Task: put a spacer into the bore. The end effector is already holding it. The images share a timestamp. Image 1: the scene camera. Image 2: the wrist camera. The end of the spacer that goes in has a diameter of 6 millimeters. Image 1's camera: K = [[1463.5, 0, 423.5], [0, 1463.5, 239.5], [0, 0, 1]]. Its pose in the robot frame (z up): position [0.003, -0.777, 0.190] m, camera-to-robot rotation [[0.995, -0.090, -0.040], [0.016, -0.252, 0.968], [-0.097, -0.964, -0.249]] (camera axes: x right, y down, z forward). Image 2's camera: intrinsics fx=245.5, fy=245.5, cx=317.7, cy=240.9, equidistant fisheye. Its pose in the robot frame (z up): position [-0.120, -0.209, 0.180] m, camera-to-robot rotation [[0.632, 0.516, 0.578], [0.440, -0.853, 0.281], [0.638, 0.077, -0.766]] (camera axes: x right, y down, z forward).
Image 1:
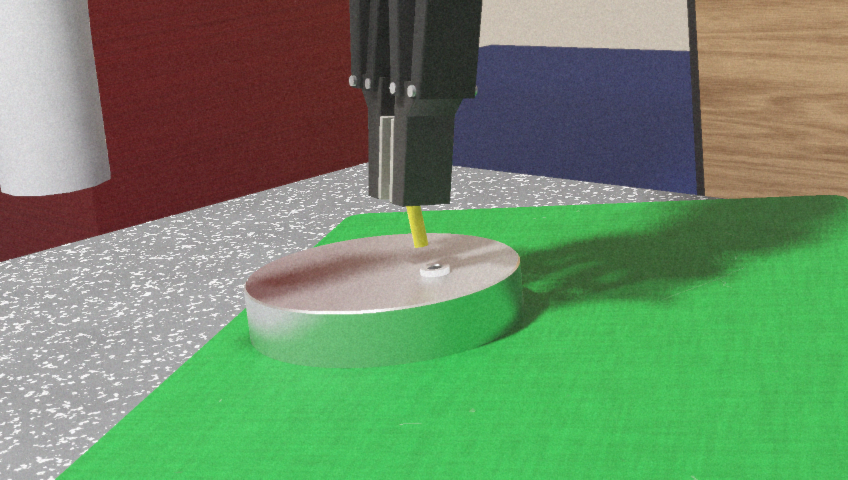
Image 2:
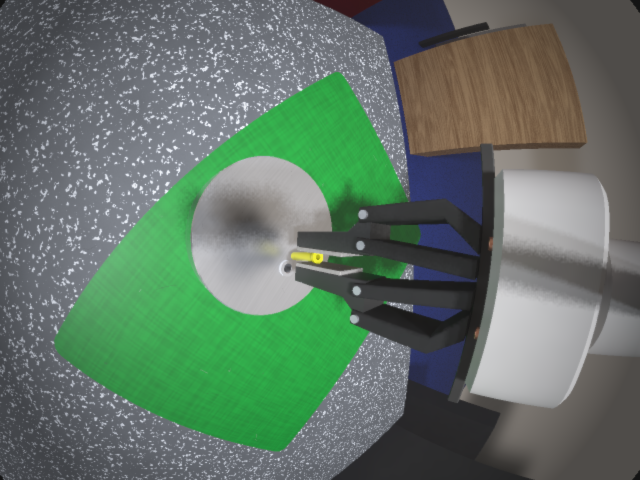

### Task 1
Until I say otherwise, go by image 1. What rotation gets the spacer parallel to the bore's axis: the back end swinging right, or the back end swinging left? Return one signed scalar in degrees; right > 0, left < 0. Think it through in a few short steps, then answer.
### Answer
Tip at (421, 245)
10 mm back along its center line: (416, 223)
If it were straight, that would be at (419, 223)
The difference has a component of 2.4 px left
At about 2.36 px/mm, that's 2.4 / 2.36 = 1.0 mm
Its back end leans asin(1.0 / 10) = 6° that way, so its tip points right
Answer: +6

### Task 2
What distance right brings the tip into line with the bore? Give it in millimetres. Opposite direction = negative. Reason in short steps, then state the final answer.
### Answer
Tip at (421, 245), bore at (434, 266)
Gap along the axis ≈ 7.2 mm
Pushed straight in, it lands at (423, 261)
Its miss has a component of 10.8 px left
Scale that way ≈ 2.36 px/mm
Offset = 10.8 / 2.36 = 4.6 mm
Answer: +4.6

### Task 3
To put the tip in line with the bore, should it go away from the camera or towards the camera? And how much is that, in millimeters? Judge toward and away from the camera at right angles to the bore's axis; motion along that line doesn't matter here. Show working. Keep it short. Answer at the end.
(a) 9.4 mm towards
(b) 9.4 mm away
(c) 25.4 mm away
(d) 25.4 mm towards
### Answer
Image 1: tip at (421, 245), bore at (434, 266)
Image 2: tip at (294, 255), bore at (288, 268)
Let g be the gap along the axis, d the offset away from image 1's camera, and s the offset to the right in image 1
s ≈ -4.6 mm
In image 1 it looks 9.4 mm out along the axis: 0.96 g + 0.27 d = 9.4
In image 2 it looks -10.1 mm across the axis (down is positive): -0.98 d + 0.19 s = -10.1
Solving: g = 7.1 mm, d = 9.4 mm
Answer: a

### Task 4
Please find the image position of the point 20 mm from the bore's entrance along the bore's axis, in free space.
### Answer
(430, 220)

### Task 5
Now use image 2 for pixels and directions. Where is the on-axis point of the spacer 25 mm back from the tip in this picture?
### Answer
(314, 257)

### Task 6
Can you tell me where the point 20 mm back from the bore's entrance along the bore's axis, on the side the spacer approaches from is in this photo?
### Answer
(303, 273)

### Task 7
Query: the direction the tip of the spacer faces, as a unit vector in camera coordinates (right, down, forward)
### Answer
[-0.59, 0.02, 0.81]

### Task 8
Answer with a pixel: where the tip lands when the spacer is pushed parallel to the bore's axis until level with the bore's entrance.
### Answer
(289, 254)

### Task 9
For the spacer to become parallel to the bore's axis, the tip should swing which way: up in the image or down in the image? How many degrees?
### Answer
up, 4 deg

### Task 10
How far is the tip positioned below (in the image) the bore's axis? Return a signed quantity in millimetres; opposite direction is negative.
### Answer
-10.3
